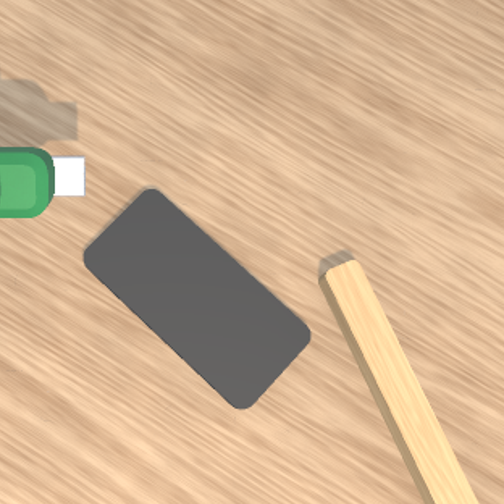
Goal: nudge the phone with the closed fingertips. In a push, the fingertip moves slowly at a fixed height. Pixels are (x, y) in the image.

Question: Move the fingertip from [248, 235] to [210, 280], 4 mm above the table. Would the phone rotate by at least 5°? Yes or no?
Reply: No
